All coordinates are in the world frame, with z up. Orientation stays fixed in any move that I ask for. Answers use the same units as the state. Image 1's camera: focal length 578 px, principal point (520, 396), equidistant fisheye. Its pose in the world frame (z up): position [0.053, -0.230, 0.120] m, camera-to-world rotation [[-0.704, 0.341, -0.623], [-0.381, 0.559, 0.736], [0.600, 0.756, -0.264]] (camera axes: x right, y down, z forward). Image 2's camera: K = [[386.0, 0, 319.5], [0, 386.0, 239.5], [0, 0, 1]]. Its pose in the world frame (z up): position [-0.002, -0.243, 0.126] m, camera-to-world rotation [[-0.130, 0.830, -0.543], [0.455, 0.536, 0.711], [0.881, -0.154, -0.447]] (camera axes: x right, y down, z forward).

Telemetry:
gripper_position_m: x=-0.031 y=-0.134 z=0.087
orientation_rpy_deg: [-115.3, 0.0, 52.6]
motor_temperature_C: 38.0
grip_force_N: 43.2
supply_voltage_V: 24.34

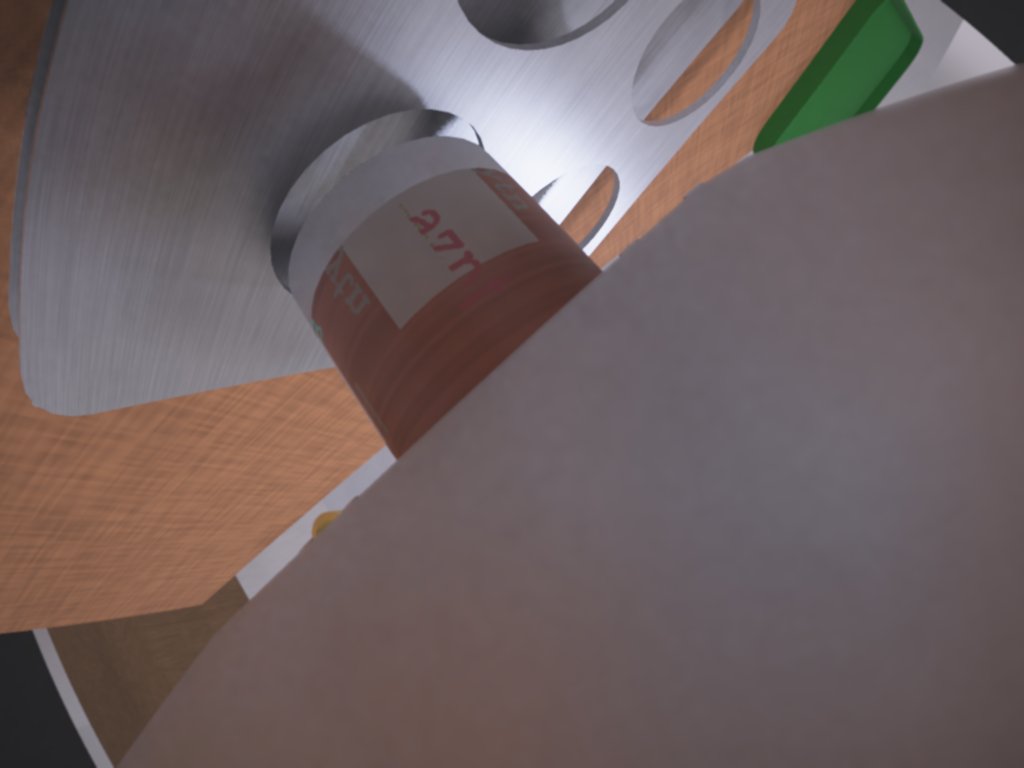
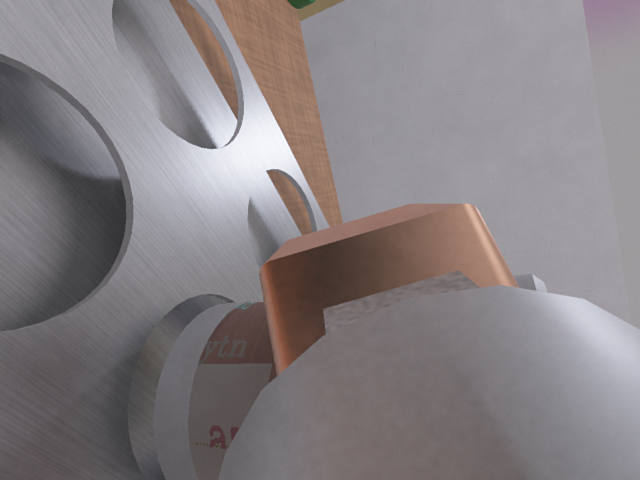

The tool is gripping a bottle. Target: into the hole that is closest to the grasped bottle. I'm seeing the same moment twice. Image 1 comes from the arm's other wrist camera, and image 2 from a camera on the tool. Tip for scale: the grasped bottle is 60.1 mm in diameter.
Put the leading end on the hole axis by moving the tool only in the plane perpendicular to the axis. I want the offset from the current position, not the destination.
x=-0.003 y=0.003 z=0.000

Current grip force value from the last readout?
43.2 N

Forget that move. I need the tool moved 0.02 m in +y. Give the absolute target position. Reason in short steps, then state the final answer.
Now at x=-0.031 y=-0.134 z=0.087
Move by x=0.000 y=0.020 z=0.000
x: -0.031 + 0.000 = -0.031
y: -0.134 + 0.020 = -0.114
z: 0.087 + 0.000 = 0.087
Answer: x=-0.031 y=-0.114 z=0.087
